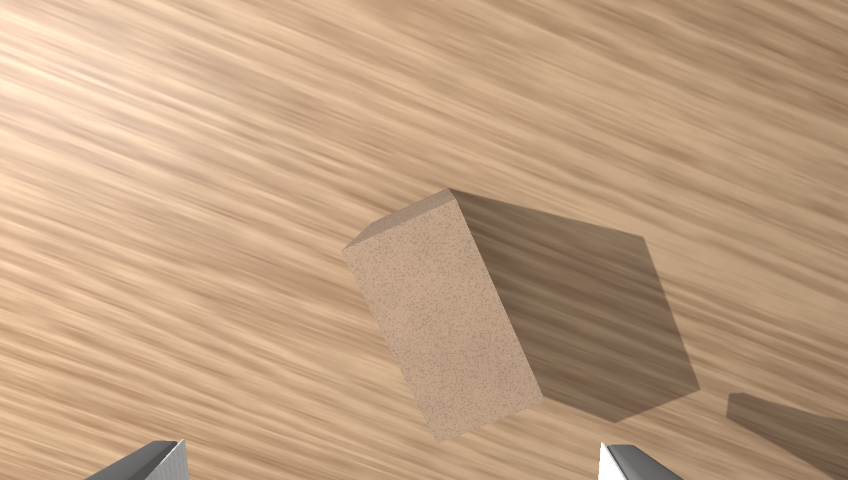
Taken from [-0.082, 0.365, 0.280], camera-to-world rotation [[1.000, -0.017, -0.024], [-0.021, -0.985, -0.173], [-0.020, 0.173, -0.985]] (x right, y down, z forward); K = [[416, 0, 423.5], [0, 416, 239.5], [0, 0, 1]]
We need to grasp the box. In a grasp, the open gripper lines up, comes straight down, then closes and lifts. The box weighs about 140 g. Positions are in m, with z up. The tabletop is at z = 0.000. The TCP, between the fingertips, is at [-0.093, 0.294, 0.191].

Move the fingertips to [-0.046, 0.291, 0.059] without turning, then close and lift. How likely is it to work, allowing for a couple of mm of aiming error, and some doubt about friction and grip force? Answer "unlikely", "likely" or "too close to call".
unlikely
